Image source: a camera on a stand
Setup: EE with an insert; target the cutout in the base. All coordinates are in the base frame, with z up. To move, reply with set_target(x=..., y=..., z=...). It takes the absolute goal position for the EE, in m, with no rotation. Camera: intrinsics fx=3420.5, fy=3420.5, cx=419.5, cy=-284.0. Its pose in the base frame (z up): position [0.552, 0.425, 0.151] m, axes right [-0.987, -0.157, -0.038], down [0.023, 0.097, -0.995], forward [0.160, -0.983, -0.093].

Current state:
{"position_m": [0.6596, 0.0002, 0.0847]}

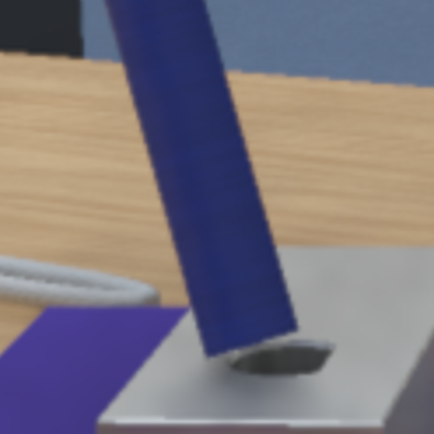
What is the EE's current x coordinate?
0.6596 m
